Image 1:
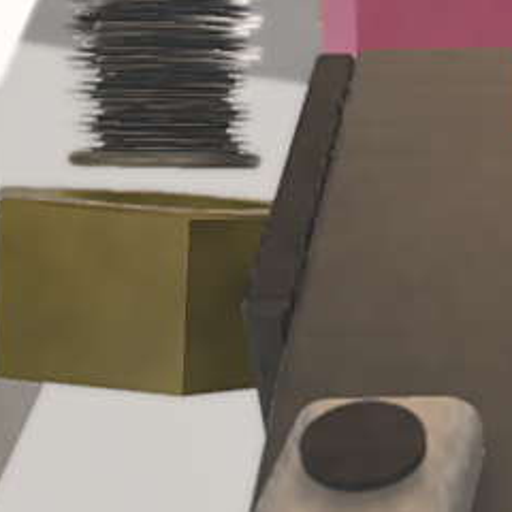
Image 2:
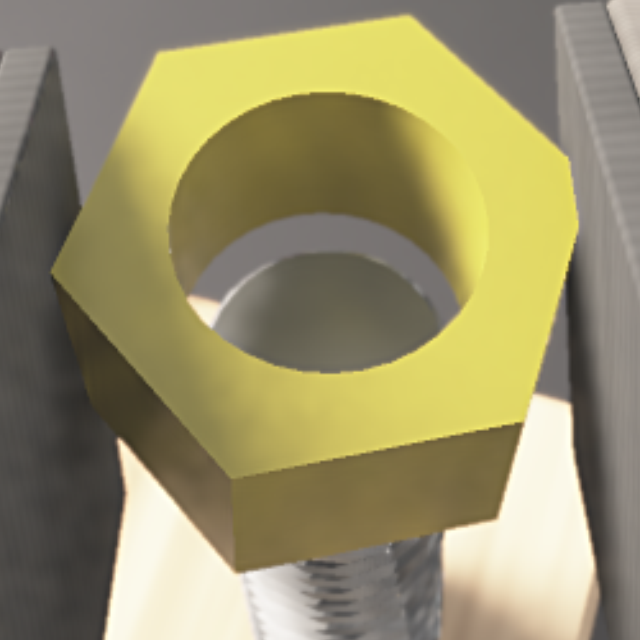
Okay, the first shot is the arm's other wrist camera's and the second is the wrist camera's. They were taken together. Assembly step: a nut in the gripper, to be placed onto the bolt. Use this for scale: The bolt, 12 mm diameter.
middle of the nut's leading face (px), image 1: (167, 199)
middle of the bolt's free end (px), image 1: (166, 167)
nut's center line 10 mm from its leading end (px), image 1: (160, 360)
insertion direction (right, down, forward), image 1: [0.02, -0.99, -0.12]
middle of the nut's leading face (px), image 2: (323, 339)
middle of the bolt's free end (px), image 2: (324, 358)
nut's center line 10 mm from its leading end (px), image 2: (329, 227)
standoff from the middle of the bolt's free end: 2 mm
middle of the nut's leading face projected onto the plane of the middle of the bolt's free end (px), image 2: (324, 358)
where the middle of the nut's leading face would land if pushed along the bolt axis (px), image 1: (166, 167)
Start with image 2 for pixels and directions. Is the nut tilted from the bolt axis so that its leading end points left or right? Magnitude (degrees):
3° left
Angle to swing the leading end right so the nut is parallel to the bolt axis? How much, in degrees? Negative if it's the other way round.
3
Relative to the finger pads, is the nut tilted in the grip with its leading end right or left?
left
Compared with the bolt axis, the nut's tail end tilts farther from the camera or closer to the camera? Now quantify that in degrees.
1° farther
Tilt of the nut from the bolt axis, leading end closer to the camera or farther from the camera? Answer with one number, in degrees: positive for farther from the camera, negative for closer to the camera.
-1
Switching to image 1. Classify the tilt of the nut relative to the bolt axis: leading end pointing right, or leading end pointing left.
right
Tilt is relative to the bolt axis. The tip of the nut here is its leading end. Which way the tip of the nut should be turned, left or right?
It should be turned to the left.
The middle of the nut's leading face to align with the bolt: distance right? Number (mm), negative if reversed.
0
